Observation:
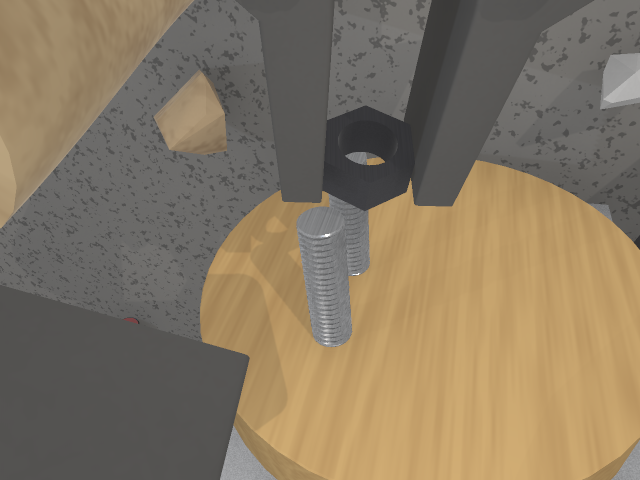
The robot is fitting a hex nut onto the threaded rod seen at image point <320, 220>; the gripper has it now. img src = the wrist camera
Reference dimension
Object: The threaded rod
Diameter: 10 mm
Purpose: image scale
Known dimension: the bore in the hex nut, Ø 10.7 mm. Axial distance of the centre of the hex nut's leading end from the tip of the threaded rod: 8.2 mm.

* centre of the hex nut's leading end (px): [362, 172]
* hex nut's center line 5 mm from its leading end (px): [365, 155]
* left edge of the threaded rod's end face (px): [296, 222]
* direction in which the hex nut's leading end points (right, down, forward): [-0.04, 0.53, 0.85]
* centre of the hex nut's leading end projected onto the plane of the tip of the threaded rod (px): [363, 206]
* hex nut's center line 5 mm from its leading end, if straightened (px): [361, 150]
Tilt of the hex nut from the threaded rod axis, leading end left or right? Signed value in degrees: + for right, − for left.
-6.5
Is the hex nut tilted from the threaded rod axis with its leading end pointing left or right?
left
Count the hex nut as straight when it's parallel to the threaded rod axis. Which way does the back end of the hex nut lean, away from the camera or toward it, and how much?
Toward the camera, 16.9 degrees.
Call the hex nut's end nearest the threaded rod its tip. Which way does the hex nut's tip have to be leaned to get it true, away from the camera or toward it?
Toward
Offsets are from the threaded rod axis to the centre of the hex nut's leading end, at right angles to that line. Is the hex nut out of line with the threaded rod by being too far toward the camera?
No
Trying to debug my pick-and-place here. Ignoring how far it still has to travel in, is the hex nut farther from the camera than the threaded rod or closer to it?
Farther
